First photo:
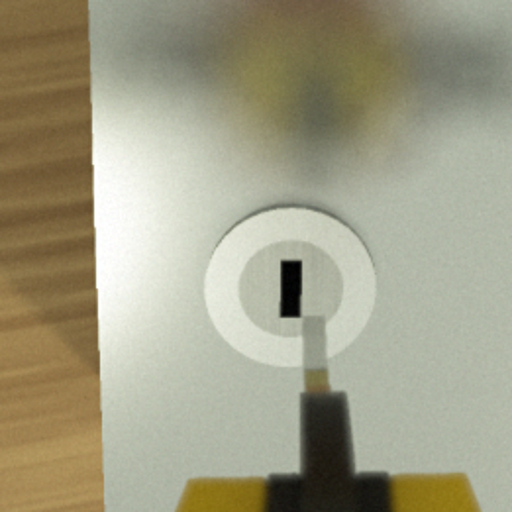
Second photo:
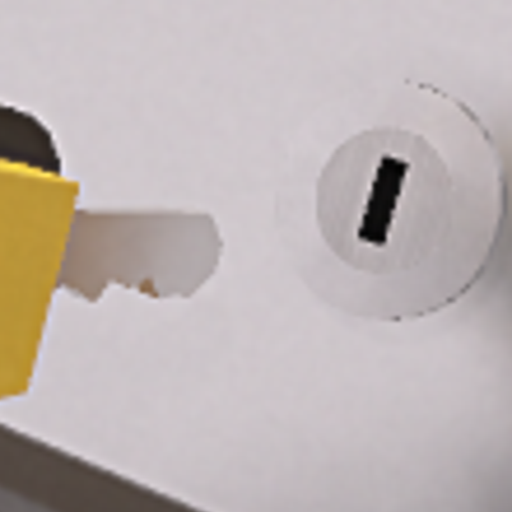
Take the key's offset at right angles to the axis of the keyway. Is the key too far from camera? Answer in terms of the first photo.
No

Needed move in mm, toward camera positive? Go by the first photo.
-6 mm

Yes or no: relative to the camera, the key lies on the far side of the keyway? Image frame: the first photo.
No

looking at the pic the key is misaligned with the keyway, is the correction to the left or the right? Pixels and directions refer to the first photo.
to the left

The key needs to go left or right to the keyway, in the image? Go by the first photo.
Left
